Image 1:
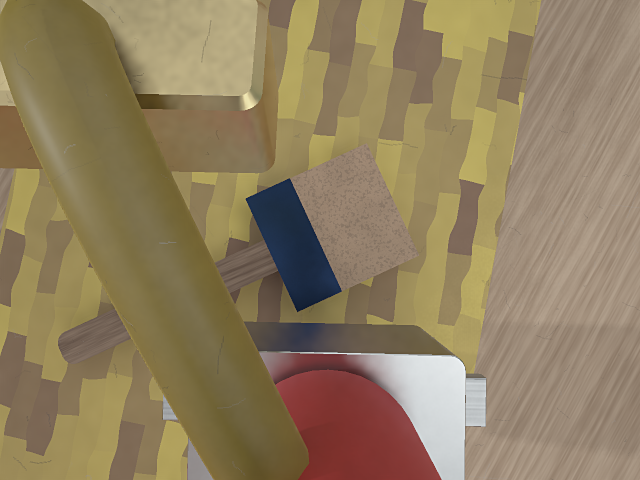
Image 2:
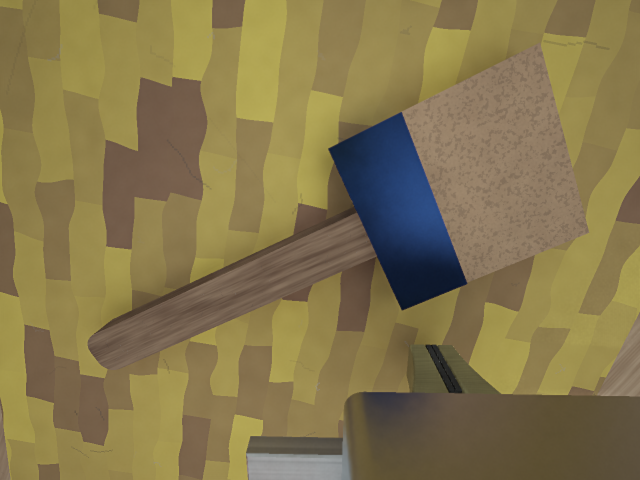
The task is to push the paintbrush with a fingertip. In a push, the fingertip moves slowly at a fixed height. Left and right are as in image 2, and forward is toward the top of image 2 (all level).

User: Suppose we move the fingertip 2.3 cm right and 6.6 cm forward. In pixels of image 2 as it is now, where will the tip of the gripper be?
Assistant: (511, 203)

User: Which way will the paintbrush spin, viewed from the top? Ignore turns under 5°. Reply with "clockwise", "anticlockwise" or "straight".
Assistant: anticlockwise
